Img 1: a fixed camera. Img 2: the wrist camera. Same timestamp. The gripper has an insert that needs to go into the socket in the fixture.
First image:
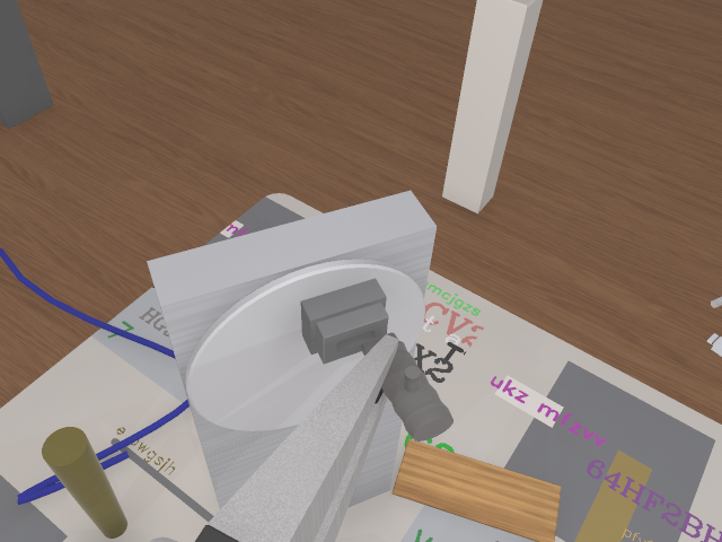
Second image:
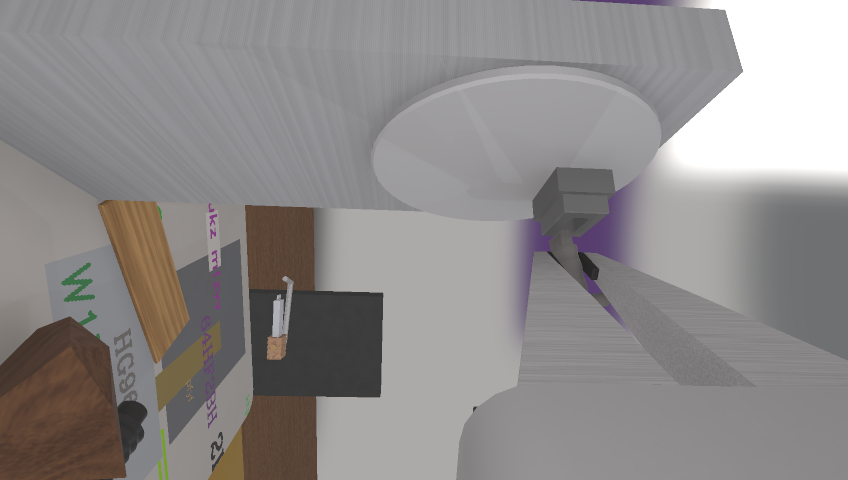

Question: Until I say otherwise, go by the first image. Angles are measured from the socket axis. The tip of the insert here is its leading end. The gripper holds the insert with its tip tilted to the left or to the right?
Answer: The tip is tilted to the left.
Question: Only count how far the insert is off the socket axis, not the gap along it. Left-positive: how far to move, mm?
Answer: 6.3 mm
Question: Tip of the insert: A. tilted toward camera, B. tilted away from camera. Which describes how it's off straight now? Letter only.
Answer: B
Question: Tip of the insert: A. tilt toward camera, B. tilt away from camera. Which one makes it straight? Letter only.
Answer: A
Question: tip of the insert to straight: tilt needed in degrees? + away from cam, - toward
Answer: -8°
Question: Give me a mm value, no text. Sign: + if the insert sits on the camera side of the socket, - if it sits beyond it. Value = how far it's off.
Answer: -4.9
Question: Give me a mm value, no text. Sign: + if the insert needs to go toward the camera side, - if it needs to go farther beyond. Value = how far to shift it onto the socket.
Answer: 4.9
